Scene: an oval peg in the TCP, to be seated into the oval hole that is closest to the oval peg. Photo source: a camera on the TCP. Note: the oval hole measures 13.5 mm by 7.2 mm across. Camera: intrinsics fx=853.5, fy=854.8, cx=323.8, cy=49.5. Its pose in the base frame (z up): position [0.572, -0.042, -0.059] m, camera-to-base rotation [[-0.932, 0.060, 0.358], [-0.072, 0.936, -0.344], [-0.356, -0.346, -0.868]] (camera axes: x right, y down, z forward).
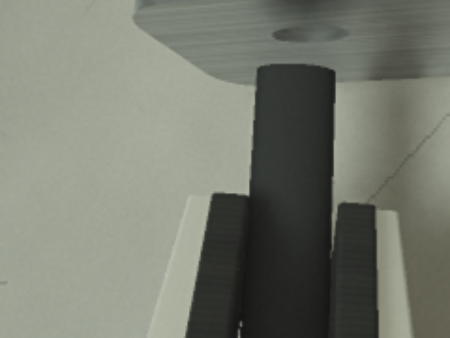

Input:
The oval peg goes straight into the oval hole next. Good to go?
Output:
Not yet. Tilt the oval peg's back end 2.3° to the left and 2.4° away from the viewer, pivoting on its leading end. Turn it 23.7° anticlockwise, as seen from its back end. Shift the oval peg 2 mm to the right and 4 mm toward the viewer. Then push it straight in.
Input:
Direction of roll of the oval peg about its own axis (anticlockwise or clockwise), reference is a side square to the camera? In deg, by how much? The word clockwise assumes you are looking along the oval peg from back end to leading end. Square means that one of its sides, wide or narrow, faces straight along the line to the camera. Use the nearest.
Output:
0.2° clockwise
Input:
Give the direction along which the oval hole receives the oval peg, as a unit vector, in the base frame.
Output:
[0.00, -1.00, 0.00]
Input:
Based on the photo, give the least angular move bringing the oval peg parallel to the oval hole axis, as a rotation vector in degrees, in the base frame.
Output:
[-1, 0, -3]
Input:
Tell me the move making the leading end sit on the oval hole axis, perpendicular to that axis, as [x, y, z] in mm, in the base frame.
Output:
[-3.1, 0.0, 2.6]
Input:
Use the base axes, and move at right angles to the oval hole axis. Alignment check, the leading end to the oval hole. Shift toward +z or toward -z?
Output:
+z
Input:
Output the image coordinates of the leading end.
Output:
[296, 71]
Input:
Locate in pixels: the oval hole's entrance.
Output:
[310, 34]
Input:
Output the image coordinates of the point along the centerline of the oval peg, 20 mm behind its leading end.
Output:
[291, 191]
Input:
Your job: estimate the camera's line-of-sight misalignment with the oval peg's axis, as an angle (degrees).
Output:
69.1
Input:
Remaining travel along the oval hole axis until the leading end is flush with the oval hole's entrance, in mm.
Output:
5 mm
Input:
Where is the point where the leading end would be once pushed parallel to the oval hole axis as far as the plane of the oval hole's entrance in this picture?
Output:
[299, 41]
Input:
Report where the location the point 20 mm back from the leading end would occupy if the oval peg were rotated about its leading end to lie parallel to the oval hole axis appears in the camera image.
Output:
[285, 192]
